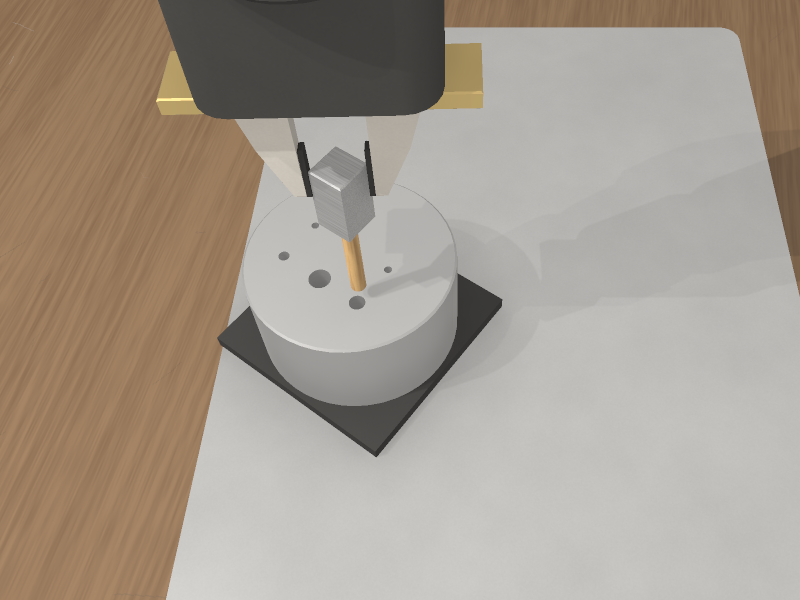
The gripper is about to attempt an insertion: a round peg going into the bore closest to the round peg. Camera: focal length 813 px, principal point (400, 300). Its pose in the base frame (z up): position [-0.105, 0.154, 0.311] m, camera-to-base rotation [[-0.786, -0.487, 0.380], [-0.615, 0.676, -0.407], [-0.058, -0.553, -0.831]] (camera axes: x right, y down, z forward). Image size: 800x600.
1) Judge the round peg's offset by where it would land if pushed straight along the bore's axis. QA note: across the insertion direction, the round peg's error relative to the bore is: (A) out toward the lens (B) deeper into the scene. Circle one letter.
B
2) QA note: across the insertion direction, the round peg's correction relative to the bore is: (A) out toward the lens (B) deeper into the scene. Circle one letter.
A
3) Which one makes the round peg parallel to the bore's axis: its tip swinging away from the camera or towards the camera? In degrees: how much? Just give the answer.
0°
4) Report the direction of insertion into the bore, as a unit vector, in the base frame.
[0.00, 0.00, -1.00]
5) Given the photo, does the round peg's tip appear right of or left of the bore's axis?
right
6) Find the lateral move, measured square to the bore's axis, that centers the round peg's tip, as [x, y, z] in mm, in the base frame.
[-0.8, 3.1, 0.0]
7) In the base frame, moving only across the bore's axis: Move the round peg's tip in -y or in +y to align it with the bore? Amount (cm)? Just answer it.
0.31 cm +y
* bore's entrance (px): (357, 302)
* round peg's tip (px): (358, 285)
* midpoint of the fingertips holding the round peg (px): (342, 192)
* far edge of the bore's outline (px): (355, 295)
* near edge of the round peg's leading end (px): (359, 291)
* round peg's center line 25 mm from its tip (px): (351, 244)
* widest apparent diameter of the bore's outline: 17 px
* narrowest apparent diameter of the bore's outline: 14 px
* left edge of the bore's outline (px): (348, 304)
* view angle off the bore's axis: 34°
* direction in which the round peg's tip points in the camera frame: [0.06, 0.55, 0.83]
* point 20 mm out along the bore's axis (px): (351, 272)
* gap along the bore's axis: 0.75 cm
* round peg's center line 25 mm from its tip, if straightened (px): (351, 244)
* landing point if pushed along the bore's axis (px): (360, 296)
